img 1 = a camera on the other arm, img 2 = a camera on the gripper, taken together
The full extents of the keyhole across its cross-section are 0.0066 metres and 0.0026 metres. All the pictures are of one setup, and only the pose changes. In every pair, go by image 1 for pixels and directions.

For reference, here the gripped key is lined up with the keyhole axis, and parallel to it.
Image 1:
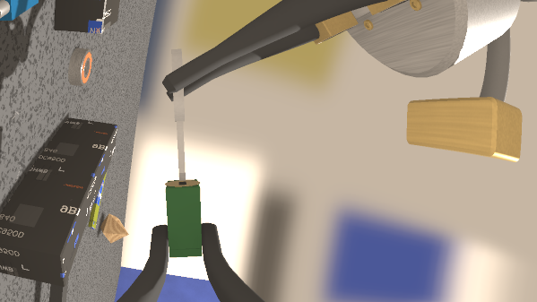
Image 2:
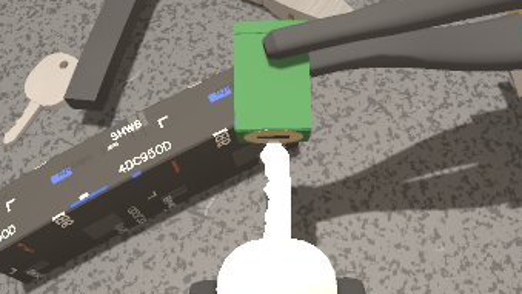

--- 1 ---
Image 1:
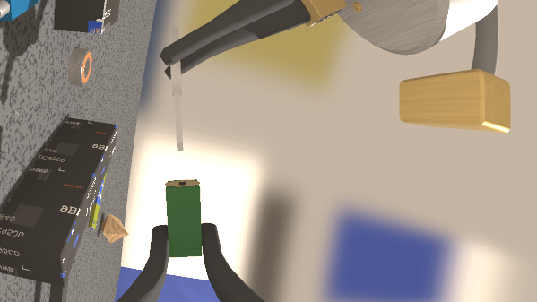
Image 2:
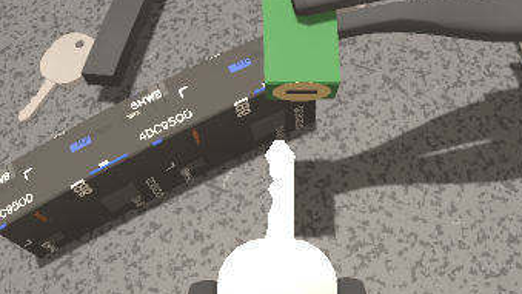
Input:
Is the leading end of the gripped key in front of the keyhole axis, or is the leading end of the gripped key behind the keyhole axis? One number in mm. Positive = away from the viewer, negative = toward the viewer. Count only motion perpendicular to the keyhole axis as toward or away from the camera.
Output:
5
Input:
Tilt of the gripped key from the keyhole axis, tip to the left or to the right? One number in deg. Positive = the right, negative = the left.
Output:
0
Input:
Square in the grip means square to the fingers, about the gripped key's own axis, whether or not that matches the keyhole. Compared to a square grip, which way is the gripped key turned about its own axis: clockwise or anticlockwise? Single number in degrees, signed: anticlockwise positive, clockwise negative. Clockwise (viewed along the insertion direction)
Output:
0

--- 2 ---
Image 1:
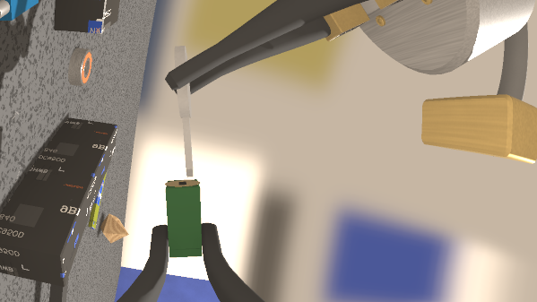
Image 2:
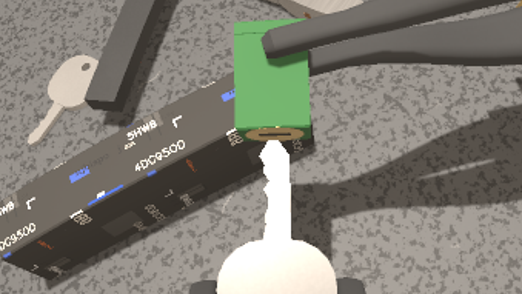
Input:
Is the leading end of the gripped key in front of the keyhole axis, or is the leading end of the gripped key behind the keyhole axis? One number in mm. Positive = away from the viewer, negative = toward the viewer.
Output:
0
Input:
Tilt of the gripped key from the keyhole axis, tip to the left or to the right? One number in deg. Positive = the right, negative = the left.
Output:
2
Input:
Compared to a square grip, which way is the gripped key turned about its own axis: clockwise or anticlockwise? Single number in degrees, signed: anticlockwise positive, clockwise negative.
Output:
0

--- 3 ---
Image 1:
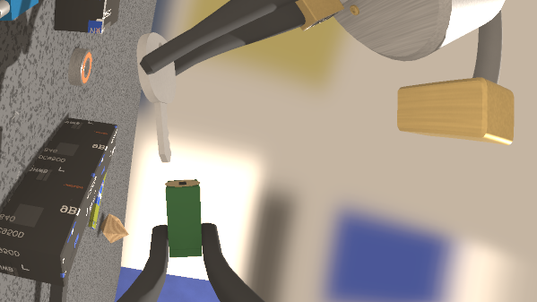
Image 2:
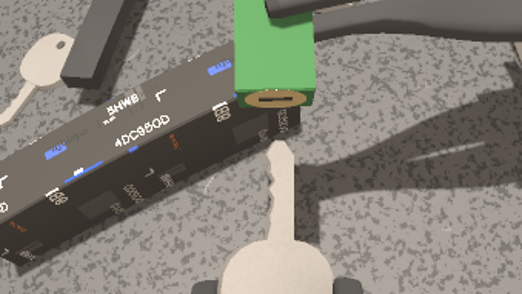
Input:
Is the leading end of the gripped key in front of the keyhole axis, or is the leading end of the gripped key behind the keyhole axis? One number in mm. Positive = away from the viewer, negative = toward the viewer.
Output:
0
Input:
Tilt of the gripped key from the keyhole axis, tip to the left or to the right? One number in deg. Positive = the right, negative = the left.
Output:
2
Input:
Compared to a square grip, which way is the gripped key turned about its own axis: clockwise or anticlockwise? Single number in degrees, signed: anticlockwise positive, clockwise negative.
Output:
-20
